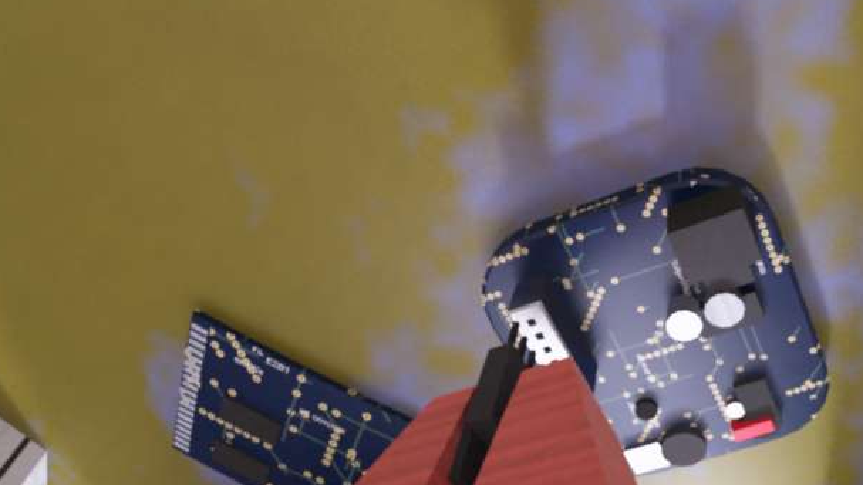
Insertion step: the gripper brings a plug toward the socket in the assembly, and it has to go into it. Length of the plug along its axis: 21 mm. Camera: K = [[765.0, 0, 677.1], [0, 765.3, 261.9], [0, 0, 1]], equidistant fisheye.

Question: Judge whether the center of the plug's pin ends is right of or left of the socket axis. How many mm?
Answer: 1.8 mm left

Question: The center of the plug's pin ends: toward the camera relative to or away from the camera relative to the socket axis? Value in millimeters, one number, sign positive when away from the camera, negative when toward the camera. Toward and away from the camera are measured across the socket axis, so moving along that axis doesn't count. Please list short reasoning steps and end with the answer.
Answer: Tip at (537, 358), socket at (551, 356)
Gap along the axis ≈ 4.3 mm
Pushed straight in, it lands at (541, 340)
Its miss has a component of 13.3 px toward the camera
Scale that way ≈ 5.49 px/mm
Offset = 13.3 / 5.49 = 2.4 mm
So: -2.4

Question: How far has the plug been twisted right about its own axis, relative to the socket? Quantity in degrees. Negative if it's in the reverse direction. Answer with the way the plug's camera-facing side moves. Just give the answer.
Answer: 0

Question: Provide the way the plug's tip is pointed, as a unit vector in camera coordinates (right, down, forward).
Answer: [-0.01, -0.49, 0.87]
